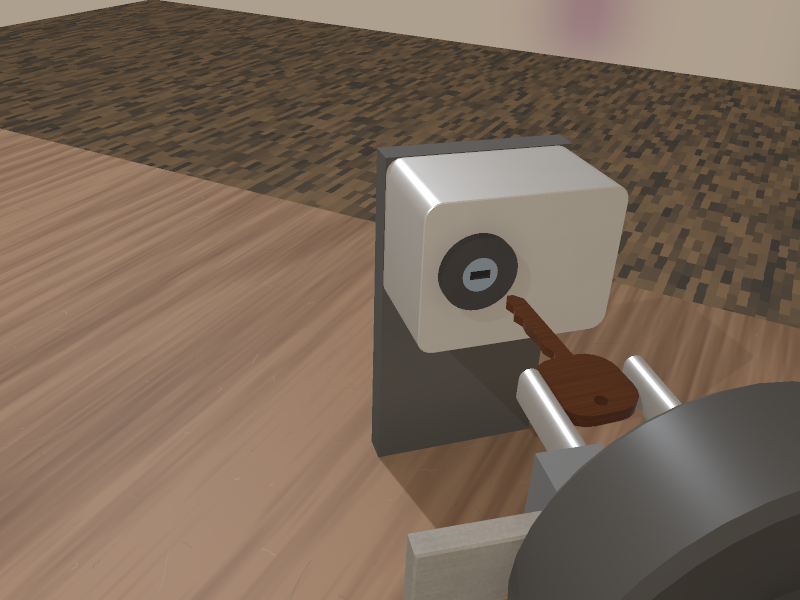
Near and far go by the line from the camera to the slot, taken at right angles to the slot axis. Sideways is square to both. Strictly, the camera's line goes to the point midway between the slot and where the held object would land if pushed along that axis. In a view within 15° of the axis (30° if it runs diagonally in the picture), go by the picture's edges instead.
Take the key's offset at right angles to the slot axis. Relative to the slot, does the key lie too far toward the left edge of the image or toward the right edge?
It lies too far toward the right edge.
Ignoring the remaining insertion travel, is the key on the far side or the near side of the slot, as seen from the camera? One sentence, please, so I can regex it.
It is on the near side.
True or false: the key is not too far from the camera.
True
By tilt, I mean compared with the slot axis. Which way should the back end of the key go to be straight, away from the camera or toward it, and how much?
Toward the camera, 3 degrees.
